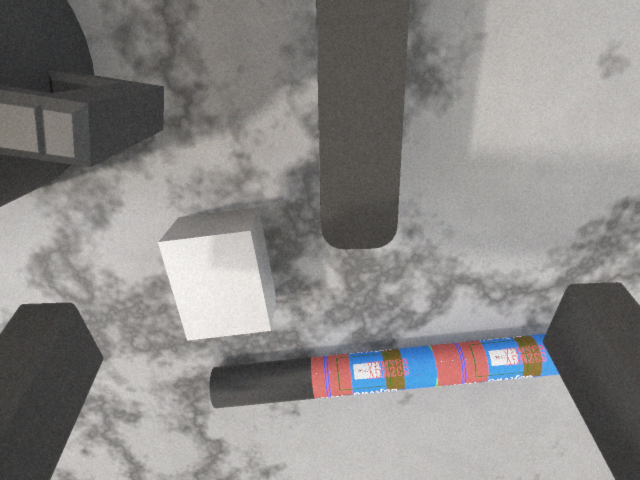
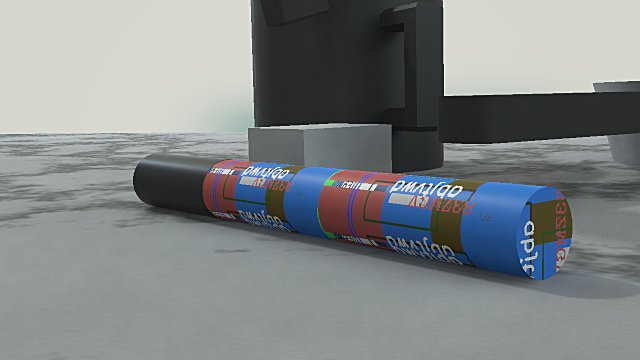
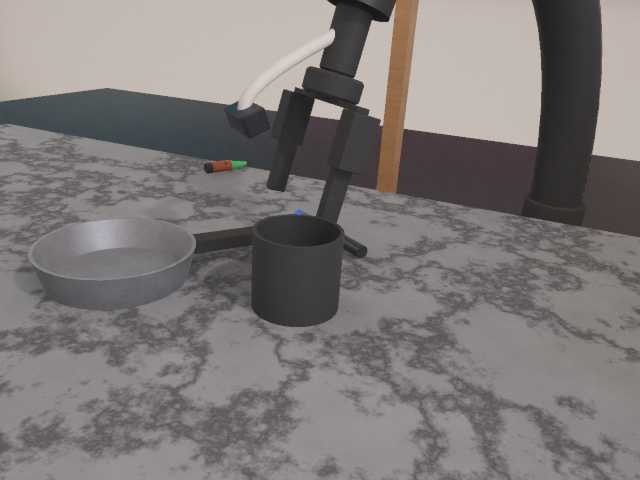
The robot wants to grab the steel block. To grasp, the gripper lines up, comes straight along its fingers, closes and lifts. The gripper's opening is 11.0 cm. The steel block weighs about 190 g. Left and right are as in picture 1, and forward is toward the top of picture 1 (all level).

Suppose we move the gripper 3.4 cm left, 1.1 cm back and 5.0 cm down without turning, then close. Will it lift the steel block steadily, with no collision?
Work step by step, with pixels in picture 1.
Open fingertips: (69, 275) and (379, 263)
Their height above the table: 1.0 cm
Way in: clear.
The fingers overlap it by 1.6 cm from their tips.
Width at the pads: 3.0 cm
Once gripped, the pads press on it head-on.
Weight: about 190 g
Center of mass: (223, 272)
The pads can hold that.
Answer: Yes.

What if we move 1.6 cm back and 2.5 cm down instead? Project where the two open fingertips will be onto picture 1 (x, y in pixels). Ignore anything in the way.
(140, 326) and (499, 313)

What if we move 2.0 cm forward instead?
(74, 254) and (570, 235)
